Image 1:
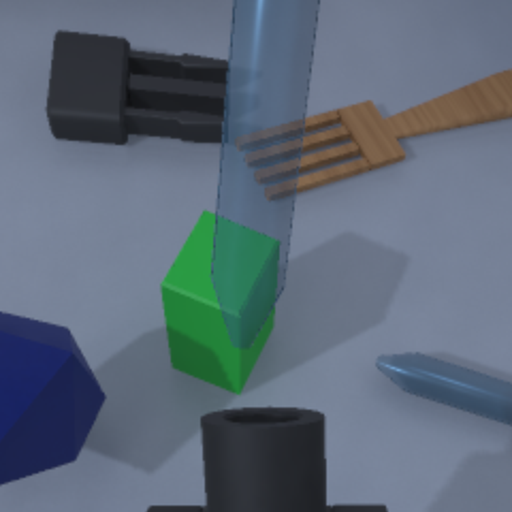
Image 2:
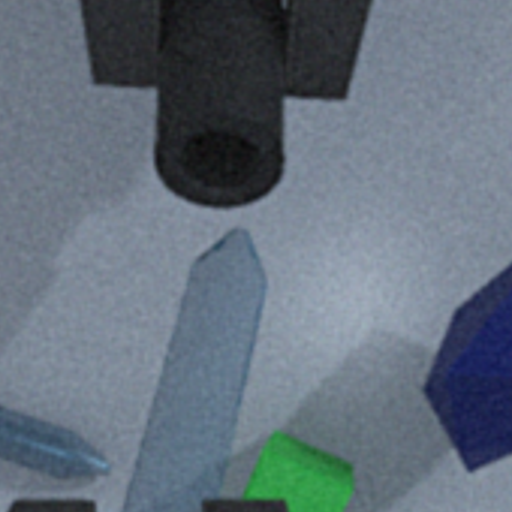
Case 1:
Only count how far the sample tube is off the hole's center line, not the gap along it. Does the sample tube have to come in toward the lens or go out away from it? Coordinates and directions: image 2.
in
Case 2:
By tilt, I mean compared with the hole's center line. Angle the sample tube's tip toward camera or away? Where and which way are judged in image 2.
toward
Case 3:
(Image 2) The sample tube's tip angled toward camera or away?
away
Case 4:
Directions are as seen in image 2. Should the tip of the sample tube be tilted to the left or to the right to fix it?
The tip should be tilted to the left.
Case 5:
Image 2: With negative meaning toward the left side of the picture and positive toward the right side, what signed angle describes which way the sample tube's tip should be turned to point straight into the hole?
-9°
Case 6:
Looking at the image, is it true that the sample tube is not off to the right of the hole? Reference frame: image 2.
No
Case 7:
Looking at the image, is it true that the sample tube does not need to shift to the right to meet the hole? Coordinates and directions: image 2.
Yes
